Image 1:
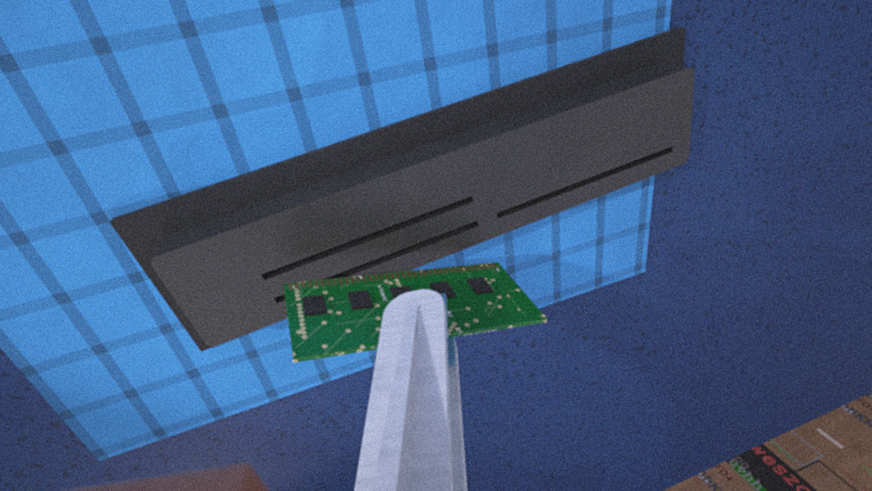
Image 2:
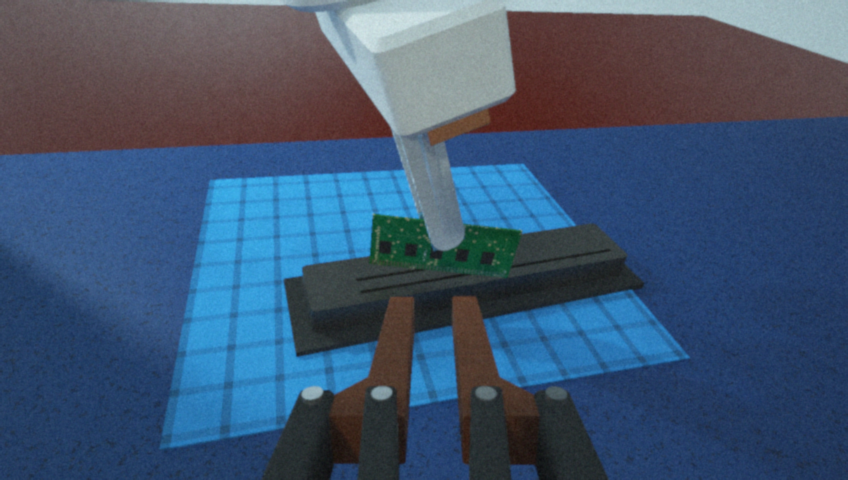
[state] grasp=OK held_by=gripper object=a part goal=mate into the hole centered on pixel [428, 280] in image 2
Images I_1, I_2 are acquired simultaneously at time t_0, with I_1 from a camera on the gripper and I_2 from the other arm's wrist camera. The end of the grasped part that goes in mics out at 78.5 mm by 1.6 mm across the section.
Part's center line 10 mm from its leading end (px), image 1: (408, 289)
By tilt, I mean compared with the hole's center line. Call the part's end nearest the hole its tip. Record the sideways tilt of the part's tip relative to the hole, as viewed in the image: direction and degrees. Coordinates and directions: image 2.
Left, 3°
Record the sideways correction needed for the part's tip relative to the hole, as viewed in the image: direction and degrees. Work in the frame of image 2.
Right, 3°
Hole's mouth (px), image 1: (380, 260)
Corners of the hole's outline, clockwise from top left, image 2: (361, 290), (488, 269), (490, 271), (362, 293)
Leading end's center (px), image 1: (399, 273)
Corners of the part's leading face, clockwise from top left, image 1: (289, 282), (493, 262), (492, 265), (289, 286)
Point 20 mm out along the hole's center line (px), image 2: (431, 253)
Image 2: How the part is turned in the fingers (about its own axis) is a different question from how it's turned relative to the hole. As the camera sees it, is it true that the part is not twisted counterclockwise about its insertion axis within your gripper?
Yes
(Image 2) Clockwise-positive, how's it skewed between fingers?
+20°
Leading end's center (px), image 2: (438, 270)
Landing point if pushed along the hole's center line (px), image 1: (393, 261)
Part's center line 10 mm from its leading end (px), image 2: (441, 257)
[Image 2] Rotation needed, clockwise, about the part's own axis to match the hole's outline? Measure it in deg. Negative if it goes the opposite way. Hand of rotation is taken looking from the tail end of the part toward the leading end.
-20
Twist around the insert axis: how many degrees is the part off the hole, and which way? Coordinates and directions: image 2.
20°, clockwise
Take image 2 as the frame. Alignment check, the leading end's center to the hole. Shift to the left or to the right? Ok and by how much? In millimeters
5.2 mm left
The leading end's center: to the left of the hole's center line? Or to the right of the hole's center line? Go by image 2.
Right
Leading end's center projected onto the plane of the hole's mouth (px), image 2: (437, 282)
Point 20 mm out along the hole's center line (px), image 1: (392, 288)
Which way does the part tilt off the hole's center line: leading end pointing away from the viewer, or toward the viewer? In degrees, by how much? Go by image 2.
4 degrees away
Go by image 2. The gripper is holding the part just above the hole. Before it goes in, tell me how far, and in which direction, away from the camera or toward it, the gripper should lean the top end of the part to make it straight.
4 degrees, away from the camera
